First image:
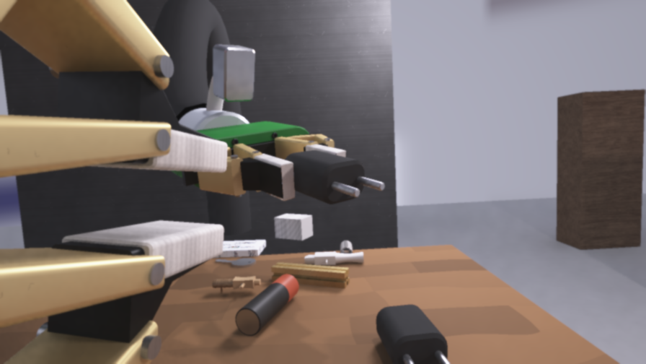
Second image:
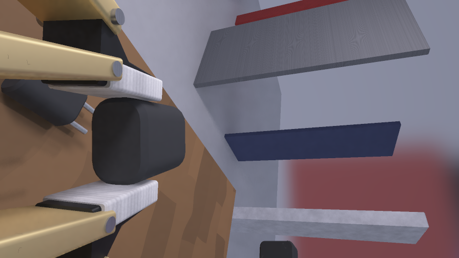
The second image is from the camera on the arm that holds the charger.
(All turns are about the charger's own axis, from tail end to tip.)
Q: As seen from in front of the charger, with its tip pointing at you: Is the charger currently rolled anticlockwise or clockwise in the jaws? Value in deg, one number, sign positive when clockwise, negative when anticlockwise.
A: 3
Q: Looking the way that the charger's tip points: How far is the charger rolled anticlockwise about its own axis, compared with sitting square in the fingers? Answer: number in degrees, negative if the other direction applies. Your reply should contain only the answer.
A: 3
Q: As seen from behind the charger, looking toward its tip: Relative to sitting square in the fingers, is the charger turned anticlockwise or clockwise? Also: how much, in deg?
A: 3° anticlockwise
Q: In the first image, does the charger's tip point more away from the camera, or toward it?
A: Toward
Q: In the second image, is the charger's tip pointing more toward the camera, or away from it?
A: Away
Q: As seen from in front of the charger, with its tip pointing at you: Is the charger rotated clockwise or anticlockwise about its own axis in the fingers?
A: Clockwise
